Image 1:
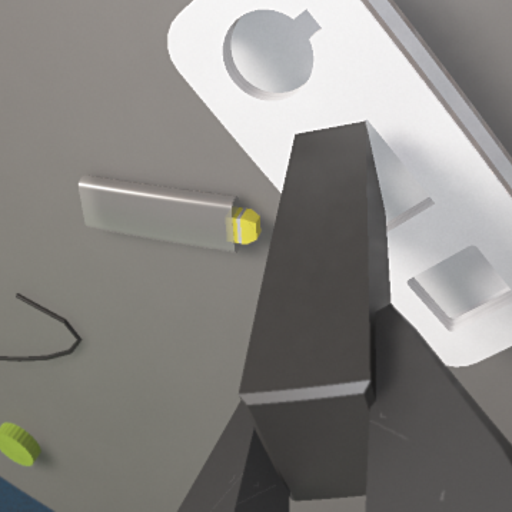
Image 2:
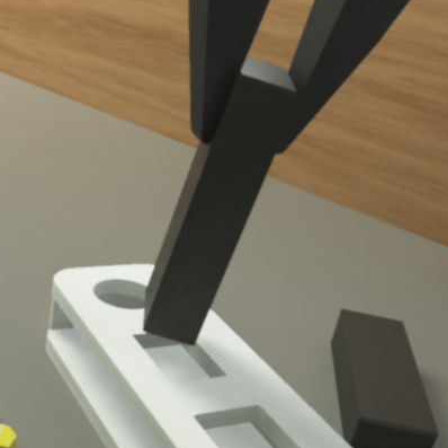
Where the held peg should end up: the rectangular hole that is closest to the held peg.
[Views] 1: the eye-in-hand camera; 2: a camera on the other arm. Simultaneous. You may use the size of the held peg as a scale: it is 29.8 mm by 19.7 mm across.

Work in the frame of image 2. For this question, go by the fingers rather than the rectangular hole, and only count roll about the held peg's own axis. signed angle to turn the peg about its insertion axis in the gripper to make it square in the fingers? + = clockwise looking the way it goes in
-26°

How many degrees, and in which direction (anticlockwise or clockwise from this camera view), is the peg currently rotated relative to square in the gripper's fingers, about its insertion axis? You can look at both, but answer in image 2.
26°, clockwise

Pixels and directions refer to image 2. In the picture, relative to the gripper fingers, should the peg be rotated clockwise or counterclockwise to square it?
It should be rotated counterclockwise.

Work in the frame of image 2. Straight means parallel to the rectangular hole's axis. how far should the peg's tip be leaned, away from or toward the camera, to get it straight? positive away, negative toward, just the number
-2°

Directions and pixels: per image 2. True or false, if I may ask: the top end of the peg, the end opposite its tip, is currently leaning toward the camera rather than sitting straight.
True

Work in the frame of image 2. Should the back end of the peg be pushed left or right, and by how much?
Left, 9°

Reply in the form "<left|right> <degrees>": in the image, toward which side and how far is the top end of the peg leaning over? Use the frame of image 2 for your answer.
right 9

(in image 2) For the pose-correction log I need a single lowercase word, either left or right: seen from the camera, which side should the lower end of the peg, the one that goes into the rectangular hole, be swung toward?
right

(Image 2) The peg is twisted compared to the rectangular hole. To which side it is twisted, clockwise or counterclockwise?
Clockwise

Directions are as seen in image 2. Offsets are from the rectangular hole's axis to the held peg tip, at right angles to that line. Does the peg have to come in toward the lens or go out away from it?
in

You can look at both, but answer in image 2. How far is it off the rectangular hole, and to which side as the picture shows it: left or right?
6.3 mm to the left

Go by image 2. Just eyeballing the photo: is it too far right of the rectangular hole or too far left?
It's too far left.

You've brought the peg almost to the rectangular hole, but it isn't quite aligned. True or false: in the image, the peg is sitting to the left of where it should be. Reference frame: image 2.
True
